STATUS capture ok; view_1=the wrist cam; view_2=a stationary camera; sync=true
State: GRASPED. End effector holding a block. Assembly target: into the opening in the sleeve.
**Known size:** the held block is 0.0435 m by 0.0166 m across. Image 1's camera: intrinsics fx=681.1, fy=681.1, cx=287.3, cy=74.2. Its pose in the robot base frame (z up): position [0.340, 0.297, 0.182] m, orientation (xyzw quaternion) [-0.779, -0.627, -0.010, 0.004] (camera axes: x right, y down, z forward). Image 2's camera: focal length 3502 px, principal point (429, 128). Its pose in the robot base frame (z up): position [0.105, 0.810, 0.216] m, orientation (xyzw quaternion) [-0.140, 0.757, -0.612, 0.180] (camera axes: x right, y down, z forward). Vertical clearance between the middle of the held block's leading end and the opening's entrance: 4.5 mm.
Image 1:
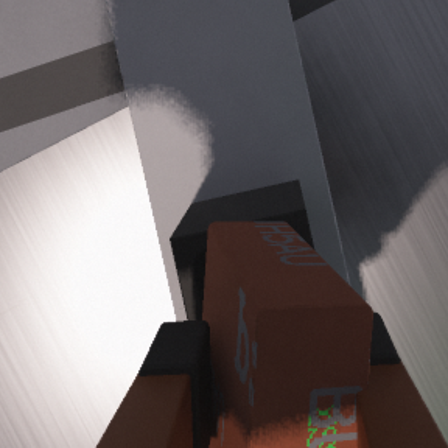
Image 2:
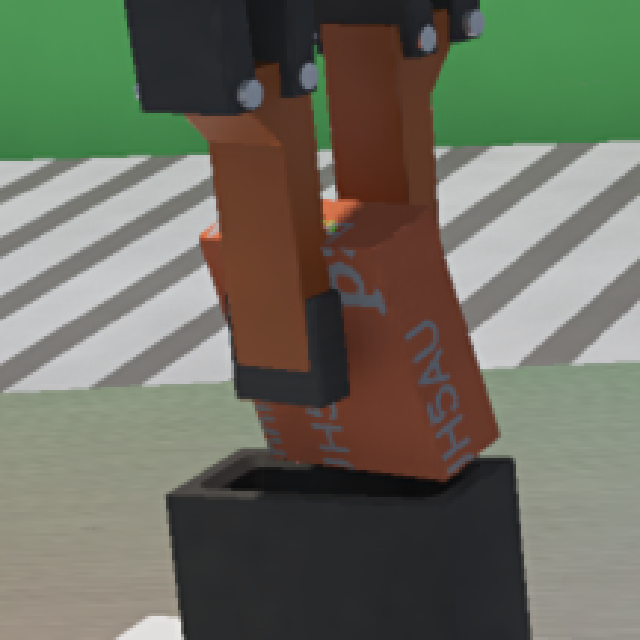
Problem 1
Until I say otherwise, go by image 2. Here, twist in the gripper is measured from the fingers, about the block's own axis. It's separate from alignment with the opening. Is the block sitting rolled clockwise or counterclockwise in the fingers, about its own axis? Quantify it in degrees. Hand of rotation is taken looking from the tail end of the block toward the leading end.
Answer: 6° clockwise
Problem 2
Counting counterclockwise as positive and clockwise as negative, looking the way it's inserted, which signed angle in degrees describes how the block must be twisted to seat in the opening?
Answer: 16°
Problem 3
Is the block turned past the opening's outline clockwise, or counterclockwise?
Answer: clockwise
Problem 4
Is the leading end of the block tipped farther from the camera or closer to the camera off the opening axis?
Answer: Farther
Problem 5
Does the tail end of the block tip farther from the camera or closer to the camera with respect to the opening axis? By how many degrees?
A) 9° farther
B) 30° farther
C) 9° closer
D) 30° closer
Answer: C
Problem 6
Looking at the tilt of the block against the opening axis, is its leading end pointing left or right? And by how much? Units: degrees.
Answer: 11° right
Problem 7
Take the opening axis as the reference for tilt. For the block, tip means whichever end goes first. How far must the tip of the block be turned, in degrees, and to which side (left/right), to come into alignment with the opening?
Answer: 11 degrees, left
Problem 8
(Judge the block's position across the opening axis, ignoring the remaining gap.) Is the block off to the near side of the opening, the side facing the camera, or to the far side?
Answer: near
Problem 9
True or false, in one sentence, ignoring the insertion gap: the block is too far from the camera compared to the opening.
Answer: False, it is not too far from the camera.
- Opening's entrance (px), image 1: (266, 355)
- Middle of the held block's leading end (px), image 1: (242, 329)
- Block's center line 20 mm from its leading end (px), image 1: (265, 376)
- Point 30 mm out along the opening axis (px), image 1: (264, 432)
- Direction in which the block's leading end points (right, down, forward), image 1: [-0.26, -0.05, 0.97]
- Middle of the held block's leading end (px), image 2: (384, 447)
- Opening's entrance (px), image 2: (339, 475)
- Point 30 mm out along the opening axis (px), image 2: (321, 311)
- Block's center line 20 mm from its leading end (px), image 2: (352, 347)
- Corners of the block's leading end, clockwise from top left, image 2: (268, 459), (326, 414), (504, 434), (446, 482)
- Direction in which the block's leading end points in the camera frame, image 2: [0.28, 0.90, 0.34]
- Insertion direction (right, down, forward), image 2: [0.10, 0.98, 0.19]
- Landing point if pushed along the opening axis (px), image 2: (387, 471)
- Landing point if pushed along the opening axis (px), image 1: (243, 320)
